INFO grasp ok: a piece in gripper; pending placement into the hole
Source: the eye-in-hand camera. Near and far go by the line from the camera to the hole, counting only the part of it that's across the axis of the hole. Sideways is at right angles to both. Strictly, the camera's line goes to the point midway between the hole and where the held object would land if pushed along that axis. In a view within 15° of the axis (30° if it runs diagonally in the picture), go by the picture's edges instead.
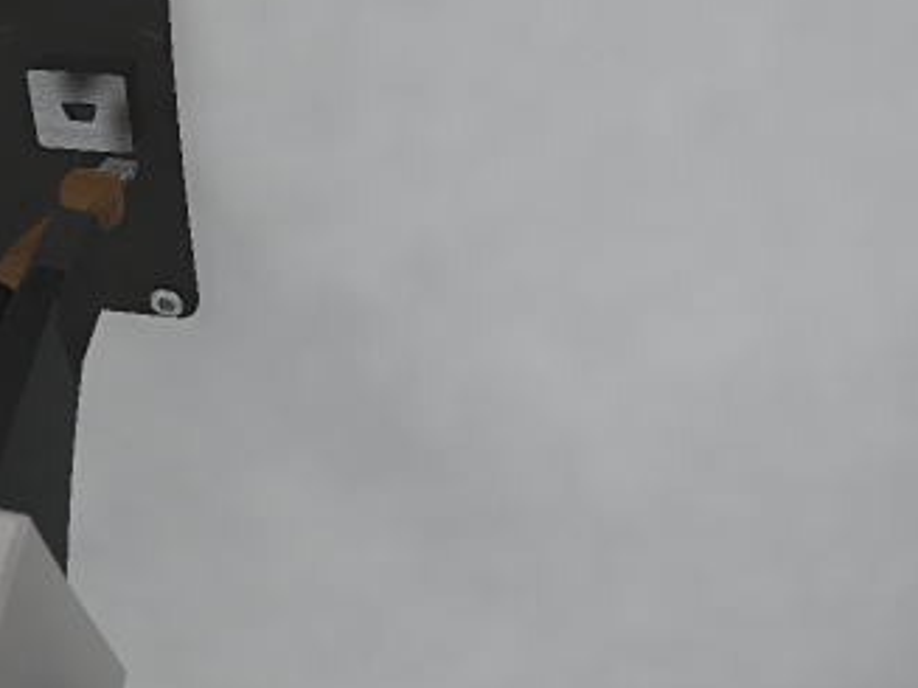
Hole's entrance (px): (79, 112)
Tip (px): (124, 166)
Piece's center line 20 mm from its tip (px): (60, 230)
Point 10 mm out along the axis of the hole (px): (57, 146)
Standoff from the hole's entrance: 1.3 mm
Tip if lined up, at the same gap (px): (77, 116)
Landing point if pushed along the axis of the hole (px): (126, 162)
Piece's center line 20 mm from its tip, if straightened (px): (84, 243)

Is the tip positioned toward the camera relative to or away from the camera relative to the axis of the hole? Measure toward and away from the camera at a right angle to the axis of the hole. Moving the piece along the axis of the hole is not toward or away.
Away

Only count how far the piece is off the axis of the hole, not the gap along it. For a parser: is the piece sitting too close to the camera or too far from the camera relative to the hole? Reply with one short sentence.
It is too far from the camera.

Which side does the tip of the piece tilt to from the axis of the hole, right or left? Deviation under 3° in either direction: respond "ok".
Right

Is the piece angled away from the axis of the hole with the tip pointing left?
No
